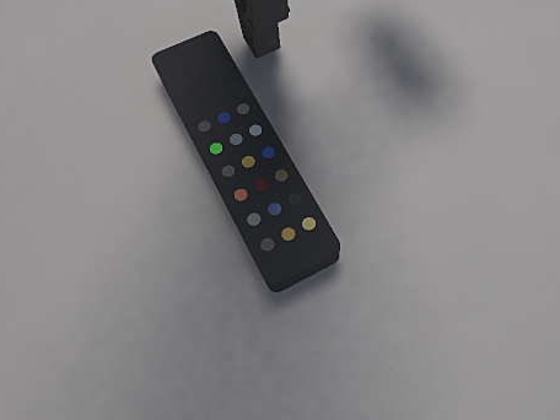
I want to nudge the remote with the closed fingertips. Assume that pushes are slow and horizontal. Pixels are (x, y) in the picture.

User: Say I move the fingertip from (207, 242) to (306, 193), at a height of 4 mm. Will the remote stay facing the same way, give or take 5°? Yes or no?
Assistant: No
